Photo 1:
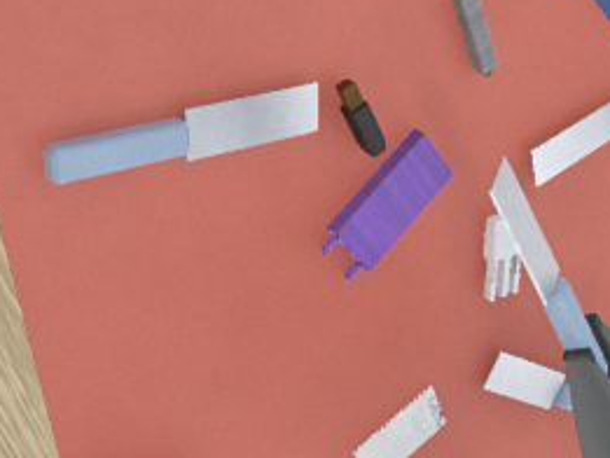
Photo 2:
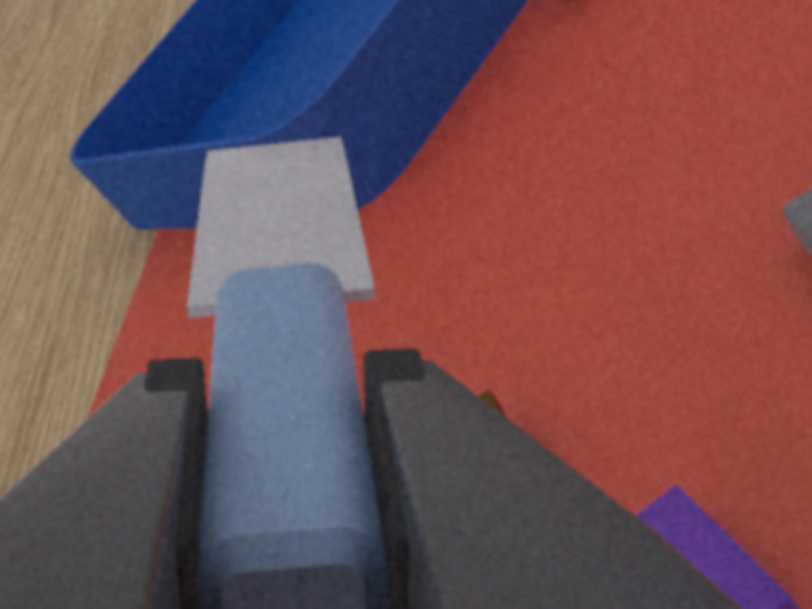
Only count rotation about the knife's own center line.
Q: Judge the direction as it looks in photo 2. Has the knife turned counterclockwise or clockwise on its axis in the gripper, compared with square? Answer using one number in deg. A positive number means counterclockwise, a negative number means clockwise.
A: 3

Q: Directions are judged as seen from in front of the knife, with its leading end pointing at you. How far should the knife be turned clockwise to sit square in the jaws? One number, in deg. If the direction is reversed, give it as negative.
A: -3

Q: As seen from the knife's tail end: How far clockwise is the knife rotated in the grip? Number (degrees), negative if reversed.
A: -3

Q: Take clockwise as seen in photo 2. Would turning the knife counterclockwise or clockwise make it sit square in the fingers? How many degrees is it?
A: Clockwise, 3°

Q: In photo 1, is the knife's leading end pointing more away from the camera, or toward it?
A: Toward
